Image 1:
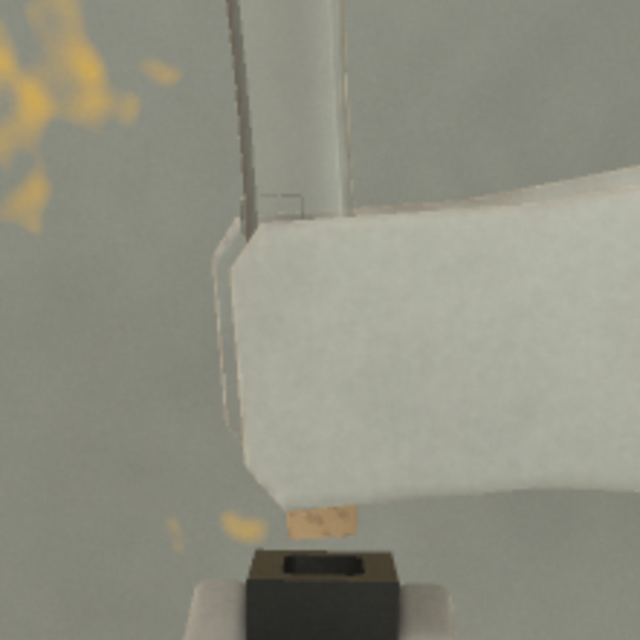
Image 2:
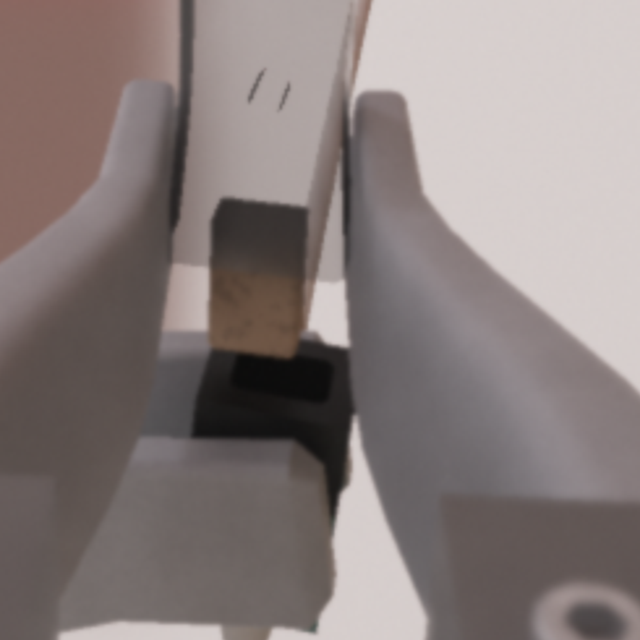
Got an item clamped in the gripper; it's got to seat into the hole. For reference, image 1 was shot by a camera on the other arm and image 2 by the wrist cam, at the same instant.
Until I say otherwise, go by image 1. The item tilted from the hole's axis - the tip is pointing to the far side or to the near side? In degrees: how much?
5° to the far side

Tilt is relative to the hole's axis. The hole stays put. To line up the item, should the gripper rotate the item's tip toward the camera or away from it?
Rotate the tip 5° toward the camera.

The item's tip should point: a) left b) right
a

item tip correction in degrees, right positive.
-5

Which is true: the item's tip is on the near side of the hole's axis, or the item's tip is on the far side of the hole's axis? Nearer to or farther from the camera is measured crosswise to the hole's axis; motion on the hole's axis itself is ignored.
Near side

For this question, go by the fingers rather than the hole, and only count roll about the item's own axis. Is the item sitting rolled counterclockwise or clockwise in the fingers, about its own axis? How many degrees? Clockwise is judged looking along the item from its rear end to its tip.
9° clockwise
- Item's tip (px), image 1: [324, 526]
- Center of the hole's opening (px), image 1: [323, 564]
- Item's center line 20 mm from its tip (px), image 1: [303, 226]
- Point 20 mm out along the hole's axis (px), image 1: [330, 273]
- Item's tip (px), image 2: [255, 337]
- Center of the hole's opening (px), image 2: [282, 374]
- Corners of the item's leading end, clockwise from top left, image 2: [217, 317], [303, 328], [294, 359], [205, 347]
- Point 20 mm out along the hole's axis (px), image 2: [312, 165]
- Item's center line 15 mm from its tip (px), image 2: [262, 170]
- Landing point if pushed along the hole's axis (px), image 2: [251, 367]
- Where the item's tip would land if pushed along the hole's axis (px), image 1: [323, 571]
